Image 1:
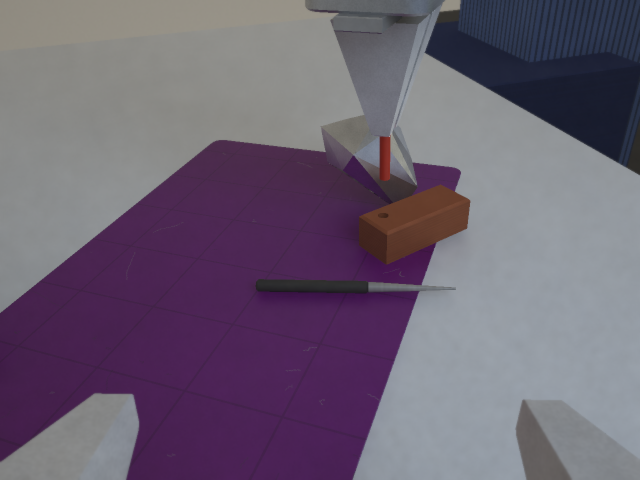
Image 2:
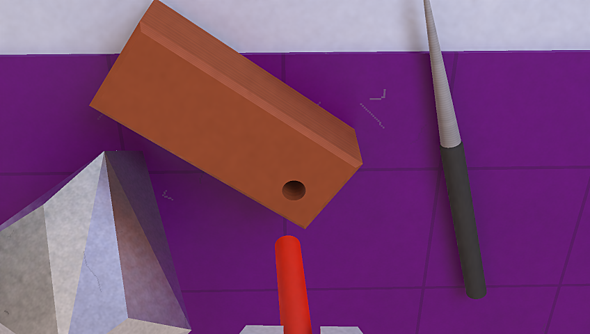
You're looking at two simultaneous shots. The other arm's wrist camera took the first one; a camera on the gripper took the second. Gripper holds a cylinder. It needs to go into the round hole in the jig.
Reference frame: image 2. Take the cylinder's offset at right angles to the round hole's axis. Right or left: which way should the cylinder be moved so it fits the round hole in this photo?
right

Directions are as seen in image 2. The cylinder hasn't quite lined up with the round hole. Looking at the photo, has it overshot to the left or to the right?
It has overshot to the left.

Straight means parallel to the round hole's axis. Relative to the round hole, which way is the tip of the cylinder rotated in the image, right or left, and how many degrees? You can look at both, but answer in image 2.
Left, 3 degrees

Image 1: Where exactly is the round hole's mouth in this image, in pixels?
[383, 215]

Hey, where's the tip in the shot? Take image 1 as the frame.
[384, 178]

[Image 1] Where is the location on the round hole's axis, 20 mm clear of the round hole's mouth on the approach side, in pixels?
[384, 183]

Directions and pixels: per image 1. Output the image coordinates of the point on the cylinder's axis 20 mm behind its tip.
[385, 145]

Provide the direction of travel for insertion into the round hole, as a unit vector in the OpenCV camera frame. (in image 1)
[0.03, 0.84, 0.54]

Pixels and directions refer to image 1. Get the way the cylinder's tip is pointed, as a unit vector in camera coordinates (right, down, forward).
[0.05, 0.81, 0.58]

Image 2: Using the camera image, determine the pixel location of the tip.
[287, 245]

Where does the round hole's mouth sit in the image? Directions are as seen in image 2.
[293, 190]

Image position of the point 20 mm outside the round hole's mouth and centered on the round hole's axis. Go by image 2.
[295, 237]

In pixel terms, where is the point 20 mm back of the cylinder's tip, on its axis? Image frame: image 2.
[294, 308]

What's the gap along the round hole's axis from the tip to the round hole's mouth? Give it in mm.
23 mm

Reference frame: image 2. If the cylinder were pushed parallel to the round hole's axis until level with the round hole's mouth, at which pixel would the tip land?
[286, 191]

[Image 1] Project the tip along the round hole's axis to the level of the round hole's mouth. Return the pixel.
[383, 213]
